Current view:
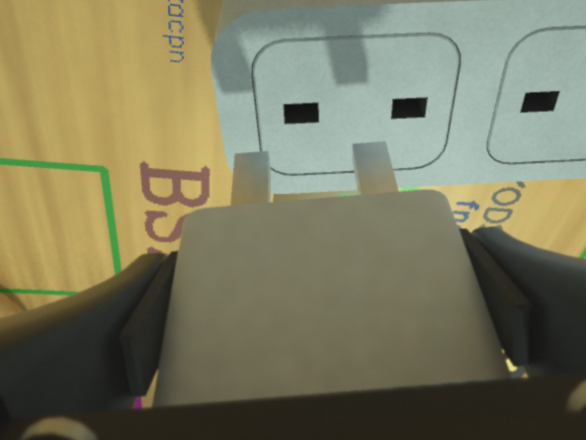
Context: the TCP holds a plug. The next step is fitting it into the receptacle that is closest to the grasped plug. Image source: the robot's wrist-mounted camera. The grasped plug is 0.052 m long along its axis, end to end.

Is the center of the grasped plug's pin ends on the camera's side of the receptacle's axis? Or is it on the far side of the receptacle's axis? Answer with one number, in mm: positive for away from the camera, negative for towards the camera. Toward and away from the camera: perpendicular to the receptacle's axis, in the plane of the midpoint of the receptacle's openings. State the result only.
1.3
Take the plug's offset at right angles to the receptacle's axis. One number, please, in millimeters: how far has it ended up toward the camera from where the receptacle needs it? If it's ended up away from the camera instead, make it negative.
-1.3 mm
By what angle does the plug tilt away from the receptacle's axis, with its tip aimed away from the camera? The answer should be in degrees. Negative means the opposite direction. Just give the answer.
-3
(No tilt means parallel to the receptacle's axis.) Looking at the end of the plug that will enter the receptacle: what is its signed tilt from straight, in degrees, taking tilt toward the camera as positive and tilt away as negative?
3°
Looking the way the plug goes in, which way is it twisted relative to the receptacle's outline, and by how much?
Counterclockwise, 2°
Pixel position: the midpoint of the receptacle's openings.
(355, 110)
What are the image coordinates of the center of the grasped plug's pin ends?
(310, 153)
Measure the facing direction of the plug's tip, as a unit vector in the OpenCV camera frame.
[-0.07, -0.67, 0.74]
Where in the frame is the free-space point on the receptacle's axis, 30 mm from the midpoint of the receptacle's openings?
(377, 212)
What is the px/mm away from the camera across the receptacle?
4.2
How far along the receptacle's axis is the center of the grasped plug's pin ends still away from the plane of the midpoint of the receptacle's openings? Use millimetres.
10.4 mm
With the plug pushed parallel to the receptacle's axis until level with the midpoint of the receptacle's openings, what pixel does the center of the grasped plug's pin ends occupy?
(308, 123)
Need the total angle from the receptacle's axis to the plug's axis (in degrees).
3
